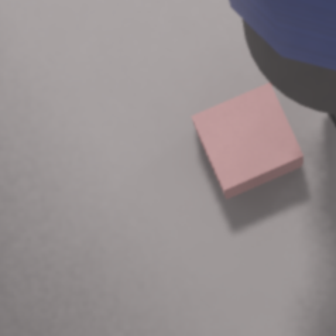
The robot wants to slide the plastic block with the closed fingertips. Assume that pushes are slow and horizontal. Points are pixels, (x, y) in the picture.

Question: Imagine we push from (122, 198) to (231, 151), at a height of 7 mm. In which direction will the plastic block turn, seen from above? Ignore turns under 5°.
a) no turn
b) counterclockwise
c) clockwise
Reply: a
